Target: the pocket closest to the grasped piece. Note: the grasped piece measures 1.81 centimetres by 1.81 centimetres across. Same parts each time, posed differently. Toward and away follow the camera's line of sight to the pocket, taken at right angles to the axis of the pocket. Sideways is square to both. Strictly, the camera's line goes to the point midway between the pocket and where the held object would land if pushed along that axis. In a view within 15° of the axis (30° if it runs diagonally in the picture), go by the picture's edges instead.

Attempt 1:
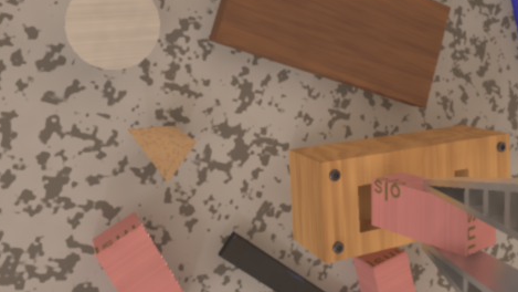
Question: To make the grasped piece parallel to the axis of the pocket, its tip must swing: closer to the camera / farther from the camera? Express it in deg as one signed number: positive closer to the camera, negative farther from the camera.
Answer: -13
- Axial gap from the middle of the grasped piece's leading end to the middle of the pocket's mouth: 4 mm

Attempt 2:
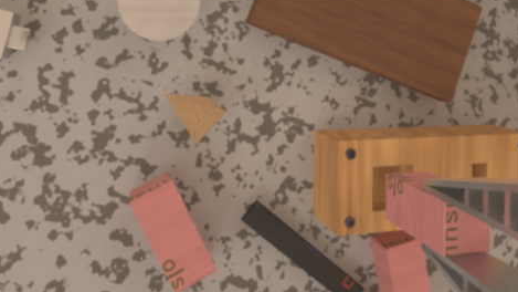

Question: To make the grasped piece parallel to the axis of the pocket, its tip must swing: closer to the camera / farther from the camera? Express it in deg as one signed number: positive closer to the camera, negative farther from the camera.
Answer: 0

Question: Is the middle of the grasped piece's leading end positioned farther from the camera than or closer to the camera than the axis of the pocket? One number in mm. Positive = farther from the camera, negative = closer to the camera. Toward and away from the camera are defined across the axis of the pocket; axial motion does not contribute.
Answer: 0
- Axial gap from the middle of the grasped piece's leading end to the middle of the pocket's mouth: 11 mm

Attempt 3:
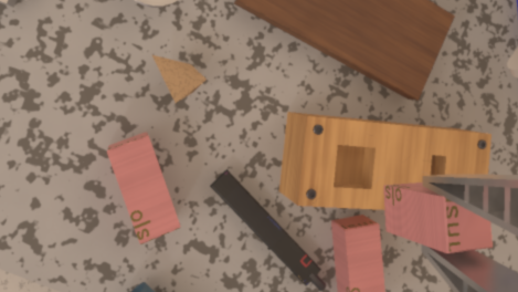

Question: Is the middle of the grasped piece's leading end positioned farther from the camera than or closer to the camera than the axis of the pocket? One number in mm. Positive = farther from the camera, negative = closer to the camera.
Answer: 13
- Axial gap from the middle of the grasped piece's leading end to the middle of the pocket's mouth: 30 mm

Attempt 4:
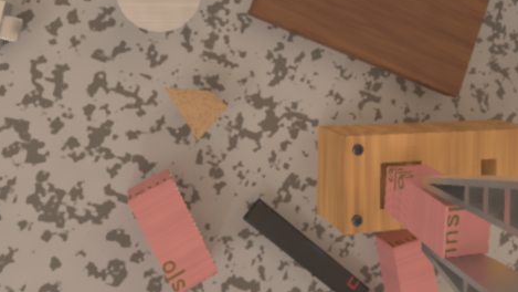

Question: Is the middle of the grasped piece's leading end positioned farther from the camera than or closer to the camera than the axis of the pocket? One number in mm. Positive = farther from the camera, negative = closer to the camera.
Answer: 0
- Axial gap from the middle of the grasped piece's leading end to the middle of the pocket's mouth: 4 mm

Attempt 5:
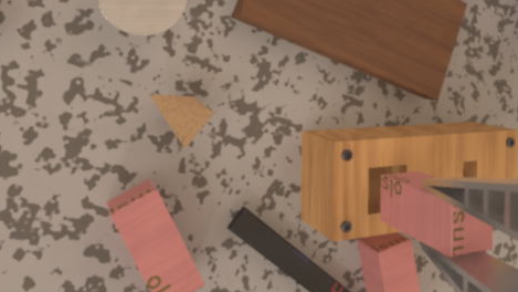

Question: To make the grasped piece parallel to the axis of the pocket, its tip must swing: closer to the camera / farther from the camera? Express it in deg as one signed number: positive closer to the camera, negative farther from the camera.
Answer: 0

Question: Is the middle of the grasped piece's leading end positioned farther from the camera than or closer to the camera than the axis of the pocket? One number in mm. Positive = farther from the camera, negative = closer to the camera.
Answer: 2
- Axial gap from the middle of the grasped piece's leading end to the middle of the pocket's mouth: 5 mm
